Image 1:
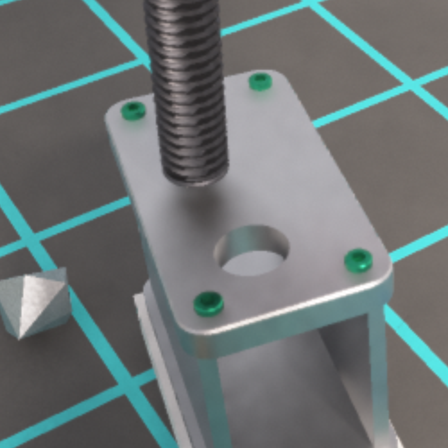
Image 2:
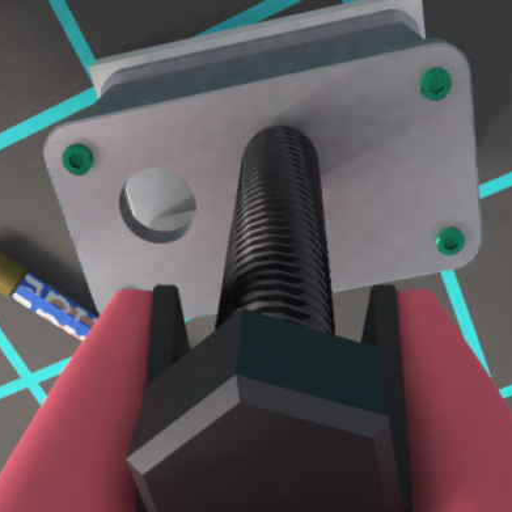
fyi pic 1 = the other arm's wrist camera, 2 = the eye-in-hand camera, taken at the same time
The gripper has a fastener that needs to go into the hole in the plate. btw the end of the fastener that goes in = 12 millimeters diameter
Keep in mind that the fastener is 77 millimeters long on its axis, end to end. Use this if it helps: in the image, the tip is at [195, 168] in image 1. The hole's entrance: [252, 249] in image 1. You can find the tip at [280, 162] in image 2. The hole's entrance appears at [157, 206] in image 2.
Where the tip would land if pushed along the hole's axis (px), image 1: [197, 181]
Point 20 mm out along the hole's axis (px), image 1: [239, 155]

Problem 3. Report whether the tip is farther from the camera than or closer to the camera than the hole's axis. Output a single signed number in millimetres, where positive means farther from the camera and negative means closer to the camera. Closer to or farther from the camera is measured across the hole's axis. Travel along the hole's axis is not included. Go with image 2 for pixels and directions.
-12.5

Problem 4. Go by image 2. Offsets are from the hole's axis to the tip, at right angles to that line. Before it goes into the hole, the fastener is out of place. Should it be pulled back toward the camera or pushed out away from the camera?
Pushed out
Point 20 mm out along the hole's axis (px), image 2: [139, 251]
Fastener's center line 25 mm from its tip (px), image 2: [278, 225]
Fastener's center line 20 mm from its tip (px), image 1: [187, 74]
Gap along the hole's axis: 3.0 mm
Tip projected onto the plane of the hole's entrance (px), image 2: [279, 157]

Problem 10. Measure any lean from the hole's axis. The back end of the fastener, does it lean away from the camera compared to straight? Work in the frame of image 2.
Yes

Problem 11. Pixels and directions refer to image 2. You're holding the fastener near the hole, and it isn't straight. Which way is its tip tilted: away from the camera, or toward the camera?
toward
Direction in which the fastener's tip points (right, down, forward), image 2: [0.01, -0.56, 0.83]
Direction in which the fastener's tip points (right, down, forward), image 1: [-0.07, 0.77, 0.64]

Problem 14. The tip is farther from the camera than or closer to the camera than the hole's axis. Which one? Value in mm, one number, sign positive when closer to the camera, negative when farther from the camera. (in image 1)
-20.0

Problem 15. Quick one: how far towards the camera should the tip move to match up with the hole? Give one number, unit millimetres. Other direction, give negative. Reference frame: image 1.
20.0
